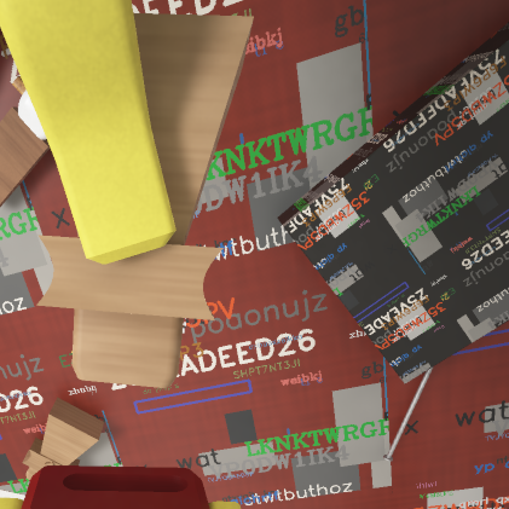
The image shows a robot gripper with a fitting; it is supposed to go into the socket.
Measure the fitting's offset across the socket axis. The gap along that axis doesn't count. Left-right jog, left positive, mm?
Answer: -1 mm
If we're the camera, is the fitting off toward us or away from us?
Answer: away from us
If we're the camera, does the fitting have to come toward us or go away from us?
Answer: toward us
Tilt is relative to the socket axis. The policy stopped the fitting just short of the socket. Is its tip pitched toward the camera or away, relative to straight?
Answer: Its tip is pitched toward the camera.
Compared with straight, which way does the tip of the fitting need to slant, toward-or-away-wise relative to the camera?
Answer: Away from the camera
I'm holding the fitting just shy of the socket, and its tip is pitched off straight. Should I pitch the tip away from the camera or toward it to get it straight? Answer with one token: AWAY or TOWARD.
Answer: AWAY
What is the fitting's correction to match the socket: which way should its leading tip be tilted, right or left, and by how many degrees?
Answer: Right, 3 degrees
